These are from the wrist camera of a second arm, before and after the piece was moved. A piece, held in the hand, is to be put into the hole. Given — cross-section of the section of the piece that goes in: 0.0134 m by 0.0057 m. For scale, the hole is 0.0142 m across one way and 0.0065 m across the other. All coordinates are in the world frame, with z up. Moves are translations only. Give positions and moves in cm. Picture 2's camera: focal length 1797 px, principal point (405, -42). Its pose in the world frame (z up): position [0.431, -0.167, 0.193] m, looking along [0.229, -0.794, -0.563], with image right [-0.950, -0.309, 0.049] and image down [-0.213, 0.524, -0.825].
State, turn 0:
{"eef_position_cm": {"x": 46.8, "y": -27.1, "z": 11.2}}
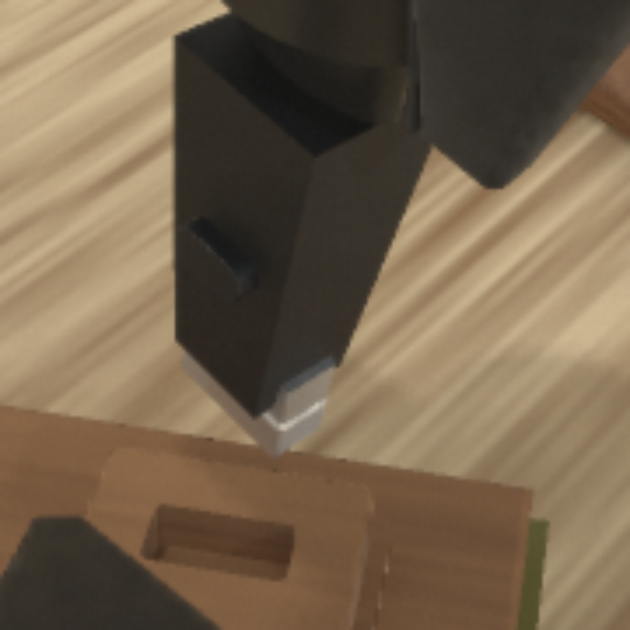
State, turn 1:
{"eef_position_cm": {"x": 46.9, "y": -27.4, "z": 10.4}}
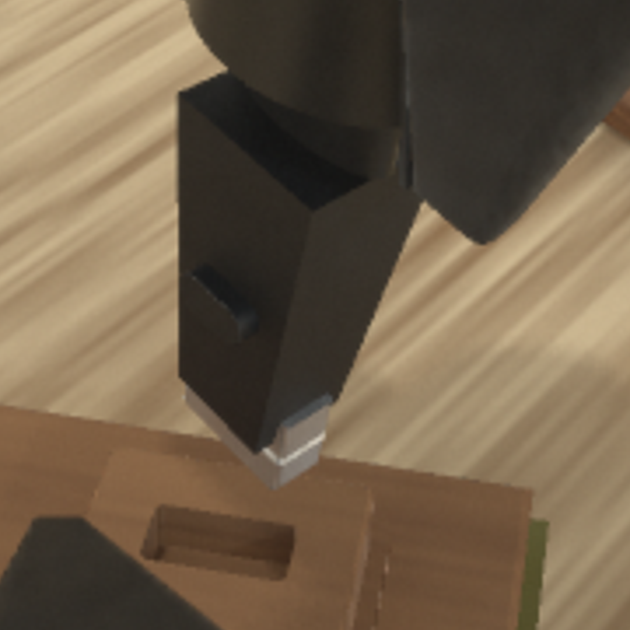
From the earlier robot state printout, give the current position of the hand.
{"x": 46.9, "y": -27.4, "z": 10.4}
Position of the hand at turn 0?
{"x": 46.8, "y": -27.1, "z": 11.2}
